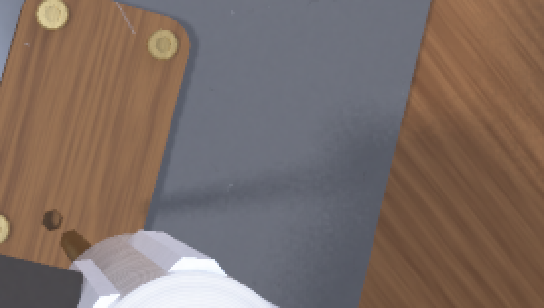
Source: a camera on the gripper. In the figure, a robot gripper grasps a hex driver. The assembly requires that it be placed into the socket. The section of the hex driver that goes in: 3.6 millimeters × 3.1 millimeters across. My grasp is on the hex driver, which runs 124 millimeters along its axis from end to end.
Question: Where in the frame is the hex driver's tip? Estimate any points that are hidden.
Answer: (70, 240)
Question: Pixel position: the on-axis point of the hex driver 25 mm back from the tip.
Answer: (82, 255)
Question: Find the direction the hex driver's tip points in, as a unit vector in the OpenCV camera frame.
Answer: [-0.14, 0.11, 0.98]
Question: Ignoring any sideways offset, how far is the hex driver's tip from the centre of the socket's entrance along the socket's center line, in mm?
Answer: Unclear from nearly end-on: roughly 24 to 50 mm. A look from the side would settle it.
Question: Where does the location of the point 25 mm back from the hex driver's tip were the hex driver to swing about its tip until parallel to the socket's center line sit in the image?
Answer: (91, 260)
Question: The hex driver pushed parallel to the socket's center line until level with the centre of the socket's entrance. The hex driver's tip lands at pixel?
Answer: (47, 218)
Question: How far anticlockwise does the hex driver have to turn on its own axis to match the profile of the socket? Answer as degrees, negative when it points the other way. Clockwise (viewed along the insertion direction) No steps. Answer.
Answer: -1.6
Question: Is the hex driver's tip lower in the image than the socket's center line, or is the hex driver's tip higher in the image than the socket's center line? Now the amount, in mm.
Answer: 0 mm
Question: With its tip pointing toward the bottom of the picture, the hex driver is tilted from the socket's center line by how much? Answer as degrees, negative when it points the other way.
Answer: 1.7
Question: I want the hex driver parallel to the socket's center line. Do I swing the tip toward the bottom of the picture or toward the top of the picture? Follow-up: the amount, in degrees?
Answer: 1.7 degrees up
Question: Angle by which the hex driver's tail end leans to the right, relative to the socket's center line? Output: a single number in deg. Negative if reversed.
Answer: -2.8
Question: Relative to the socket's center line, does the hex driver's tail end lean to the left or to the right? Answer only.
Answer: Left
